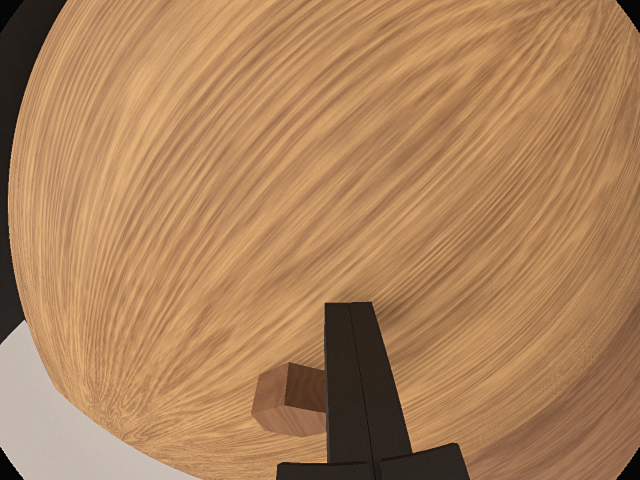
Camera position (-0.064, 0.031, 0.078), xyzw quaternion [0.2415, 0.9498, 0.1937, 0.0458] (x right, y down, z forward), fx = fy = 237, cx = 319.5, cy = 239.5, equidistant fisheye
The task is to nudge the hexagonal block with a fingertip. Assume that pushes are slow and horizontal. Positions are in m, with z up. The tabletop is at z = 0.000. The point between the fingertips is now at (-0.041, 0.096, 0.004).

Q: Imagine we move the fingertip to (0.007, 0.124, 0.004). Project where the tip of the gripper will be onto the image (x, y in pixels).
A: (286, 381)

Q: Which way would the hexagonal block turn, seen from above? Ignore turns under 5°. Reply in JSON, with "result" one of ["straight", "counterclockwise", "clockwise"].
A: {"result": "counterclockwise"}
